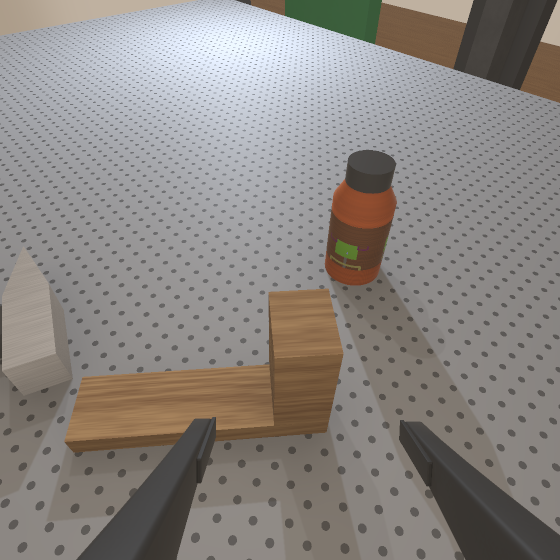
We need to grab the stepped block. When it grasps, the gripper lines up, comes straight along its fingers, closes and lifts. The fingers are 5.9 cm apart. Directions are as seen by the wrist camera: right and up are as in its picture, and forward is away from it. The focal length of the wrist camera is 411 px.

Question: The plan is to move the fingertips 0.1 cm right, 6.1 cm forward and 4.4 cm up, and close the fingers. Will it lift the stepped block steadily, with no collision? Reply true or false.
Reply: true

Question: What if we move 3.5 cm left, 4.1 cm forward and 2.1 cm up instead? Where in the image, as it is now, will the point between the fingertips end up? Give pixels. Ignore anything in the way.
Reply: (218, 344)

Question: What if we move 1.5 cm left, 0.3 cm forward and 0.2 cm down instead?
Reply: (261, 430)

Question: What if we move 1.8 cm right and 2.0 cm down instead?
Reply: (363, 490)

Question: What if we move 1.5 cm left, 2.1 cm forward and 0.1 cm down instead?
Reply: (263, 410)

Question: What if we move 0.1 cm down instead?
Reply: (307, 431)

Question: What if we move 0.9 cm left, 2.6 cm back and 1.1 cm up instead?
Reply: (279, 423)

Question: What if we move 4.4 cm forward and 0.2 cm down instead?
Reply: (301, 396)

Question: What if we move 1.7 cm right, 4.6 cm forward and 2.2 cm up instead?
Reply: (340, 339)
